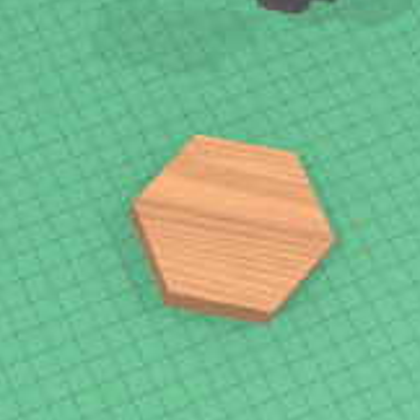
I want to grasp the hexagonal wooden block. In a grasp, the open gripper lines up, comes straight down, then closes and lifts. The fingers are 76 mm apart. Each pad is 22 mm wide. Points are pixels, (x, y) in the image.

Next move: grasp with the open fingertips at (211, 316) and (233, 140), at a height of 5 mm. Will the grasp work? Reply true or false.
true
